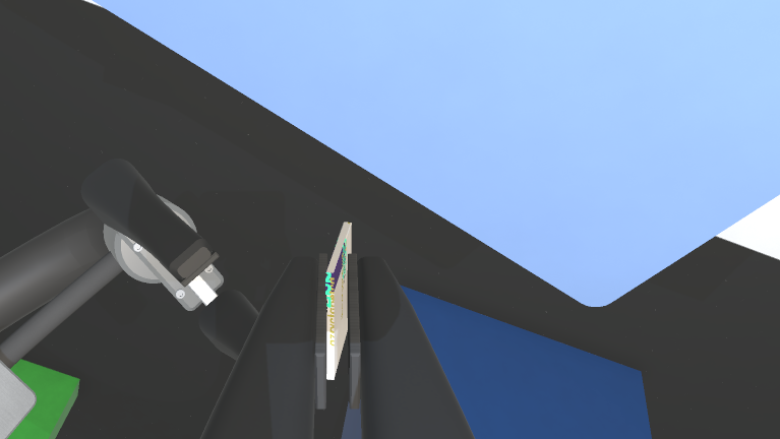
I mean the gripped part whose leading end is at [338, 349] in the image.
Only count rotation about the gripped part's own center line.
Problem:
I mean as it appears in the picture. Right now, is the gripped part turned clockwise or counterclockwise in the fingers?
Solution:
Clockwise

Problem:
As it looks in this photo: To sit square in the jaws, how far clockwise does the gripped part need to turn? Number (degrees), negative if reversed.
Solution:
-11

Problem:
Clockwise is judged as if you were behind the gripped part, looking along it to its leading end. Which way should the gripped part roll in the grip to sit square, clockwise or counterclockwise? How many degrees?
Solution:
Counterclockwise, 11 deg
